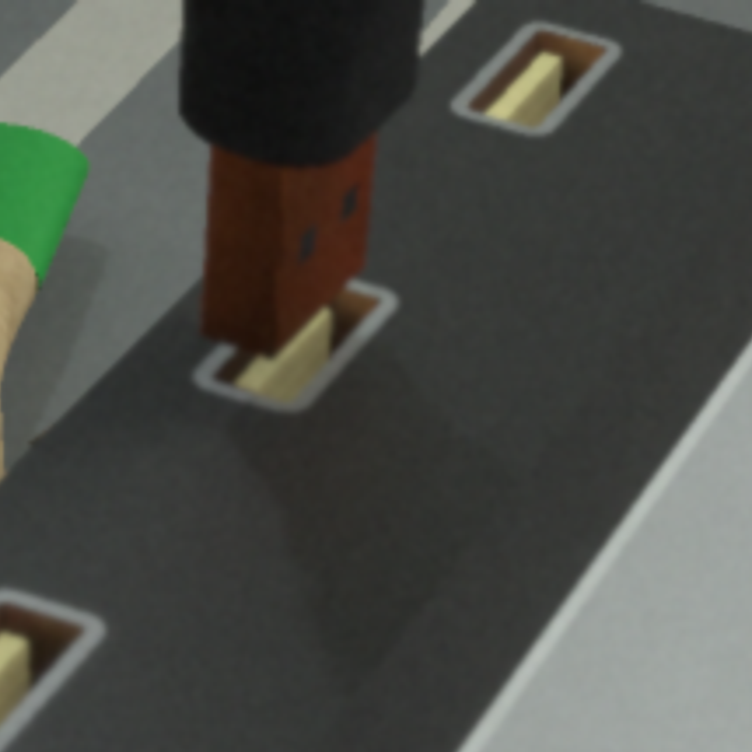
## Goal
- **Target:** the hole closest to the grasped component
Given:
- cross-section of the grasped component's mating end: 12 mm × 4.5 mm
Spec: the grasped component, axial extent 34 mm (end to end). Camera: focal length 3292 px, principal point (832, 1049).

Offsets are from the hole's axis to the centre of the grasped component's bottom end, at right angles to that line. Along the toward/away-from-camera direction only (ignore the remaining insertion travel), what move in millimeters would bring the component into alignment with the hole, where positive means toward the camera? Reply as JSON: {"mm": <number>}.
{"mm": -1.6}

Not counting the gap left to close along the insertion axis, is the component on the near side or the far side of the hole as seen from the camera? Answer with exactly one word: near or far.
near

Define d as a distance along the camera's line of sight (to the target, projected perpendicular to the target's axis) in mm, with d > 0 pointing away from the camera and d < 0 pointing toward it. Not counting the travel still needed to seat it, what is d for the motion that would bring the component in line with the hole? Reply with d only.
1.6

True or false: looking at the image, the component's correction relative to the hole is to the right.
True

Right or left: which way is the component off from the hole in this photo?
It's off to the left.

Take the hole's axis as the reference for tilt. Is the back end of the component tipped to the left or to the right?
right

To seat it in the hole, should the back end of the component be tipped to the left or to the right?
left

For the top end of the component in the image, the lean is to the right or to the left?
right
